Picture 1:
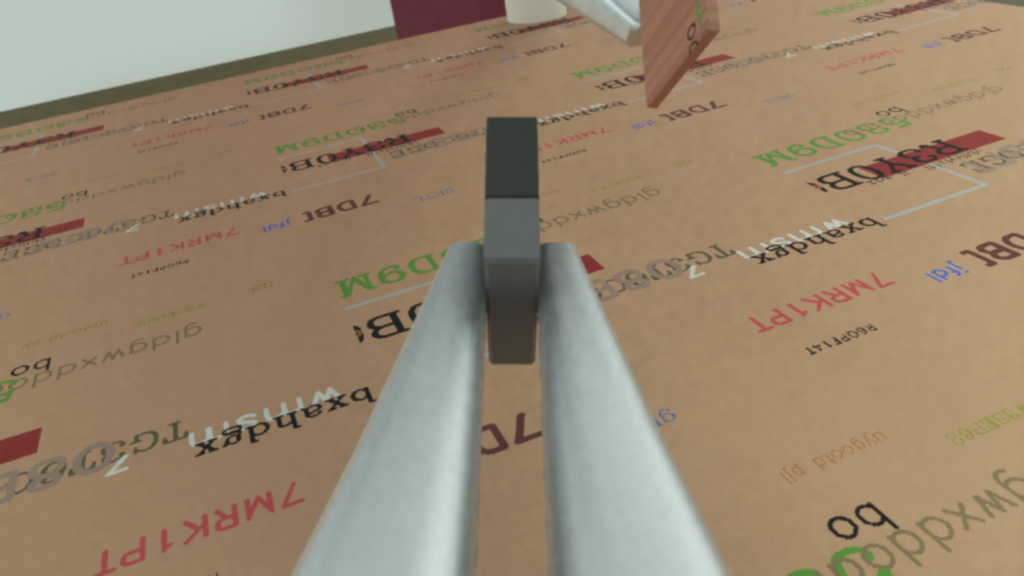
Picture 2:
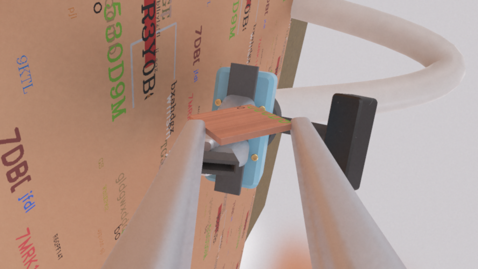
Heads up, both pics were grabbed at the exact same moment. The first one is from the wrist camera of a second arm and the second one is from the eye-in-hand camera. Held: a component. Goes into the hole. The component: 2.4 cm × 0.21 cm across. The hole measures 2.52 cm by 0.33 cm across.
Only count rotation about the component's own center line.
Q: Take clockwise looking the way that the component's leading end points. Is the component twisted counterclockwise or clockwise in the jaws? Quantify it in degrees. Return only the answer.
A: 4 deg counterclockwise
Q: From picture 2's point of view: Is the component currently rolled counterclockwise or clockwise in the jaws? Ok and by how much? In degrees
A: 4 deg counterclockwise
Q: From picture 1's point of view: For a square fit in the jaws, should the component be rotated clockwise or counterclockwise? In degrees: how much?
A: 4 deg counterclockwise
